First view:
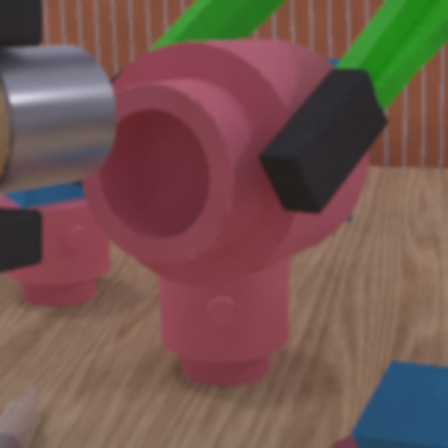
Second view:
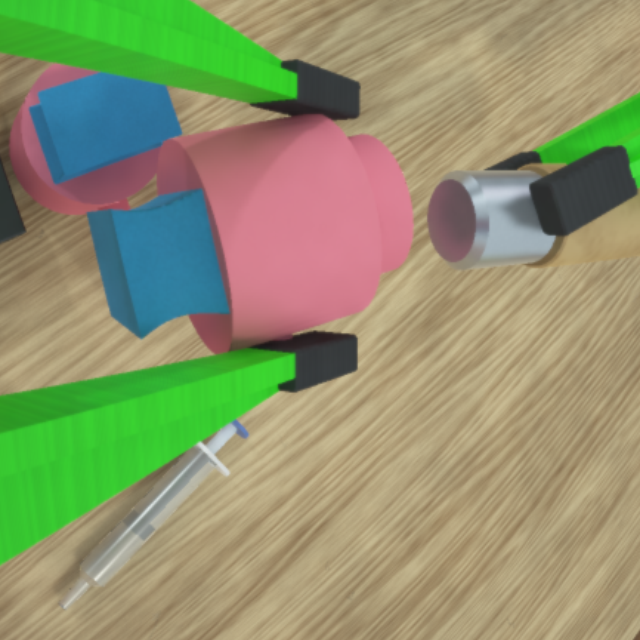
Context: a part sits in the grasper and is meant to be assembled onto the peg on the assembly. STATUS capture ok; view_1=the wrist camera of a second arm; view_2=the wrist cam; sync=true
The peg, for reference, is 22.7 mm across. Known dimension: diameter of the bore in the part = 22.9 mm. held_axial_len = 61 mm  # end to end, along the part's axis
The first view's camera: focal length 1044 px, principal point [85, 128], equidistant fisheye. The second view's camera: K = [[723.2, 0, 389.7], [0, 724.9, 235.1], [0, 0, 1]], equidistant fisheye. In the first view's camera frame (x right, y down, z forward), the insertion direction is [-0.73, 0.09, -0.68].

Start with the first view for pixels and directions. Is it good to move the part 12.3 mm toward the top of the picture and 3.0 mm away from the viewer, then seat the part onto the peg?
Not yet. Tilt the part's rear end 10 deg toward the viewer, pivoting on its leading end. Then make that move, and guide it straight on.
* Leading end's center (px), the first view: [152, 174]
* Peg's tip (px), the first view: [77, 112]
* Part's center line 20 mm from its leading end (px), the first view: [210, 161]
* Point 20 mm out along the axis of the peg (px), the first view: [158, 103]
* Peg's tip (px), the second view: [450, 220]
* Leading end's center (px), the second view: [374, 202]
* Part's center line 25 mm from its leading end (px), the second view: [275, 227]
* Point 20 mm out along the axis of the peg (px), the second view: [373, 225]
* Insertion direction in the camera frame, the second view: [0.85, -0.06, 0.52]
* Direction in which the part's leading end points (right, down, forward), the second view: [0.84, -0.23, 0.50]
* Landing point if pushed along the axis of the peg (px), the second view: [420, 201]
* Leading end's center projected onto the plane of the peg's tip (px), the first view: [99, 183]
